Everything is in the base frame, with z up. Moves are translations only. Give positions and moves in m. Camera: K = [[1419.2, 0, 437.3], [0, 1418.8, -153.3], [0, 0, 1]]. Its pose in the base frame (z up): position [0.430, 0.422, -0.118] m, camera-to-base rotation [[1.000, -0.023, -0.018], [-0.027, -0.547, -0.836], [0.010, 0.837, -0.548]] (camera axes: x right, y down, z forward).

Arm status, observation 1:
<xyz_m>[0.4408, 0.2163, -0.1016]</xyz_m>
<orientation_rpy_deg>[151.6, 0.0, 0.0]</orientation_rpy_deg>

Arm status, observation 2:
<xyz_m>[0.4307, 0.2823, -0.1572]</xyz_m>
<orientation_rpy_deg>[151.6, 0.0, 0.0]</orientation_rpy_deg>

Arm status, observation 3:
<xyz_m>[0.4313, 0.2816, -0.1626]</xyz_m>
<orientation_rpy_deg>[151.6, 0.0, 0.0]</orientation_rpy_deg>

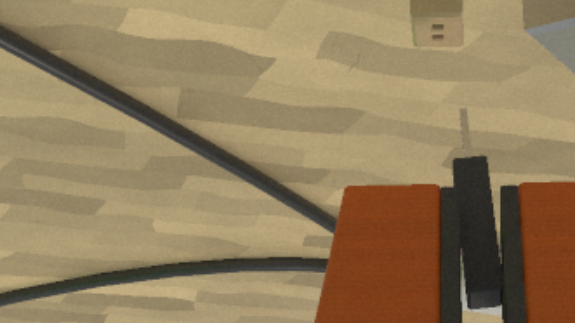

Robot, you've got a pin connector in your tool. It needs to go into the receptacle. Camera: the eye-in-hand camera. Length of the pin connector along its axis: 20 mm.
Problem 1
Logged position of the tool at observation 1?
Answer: [0.4408, 0.2163, -0.1016]

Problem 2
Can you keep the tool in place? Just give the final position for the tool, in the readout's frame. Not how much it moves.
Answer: [0.4313, 0.2816, -0.1626]

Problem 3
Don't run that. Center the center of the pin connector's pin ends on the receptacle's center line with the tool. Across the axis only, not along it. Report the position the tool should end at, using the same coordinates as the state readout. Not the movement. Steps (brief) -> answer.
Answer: Now at [0.4313, 0.2816, -0.1626]
Move by [-0.0026, 0.0013, 0.0000]
x: 0.4313 - 0.0026 = 0.4287
y: 0.2816 + 0.0013 = 0.2829
z: -0.1626 + 0.0000 = -0.1626
Answer: [0.4287, 0.2829, -0.1626]
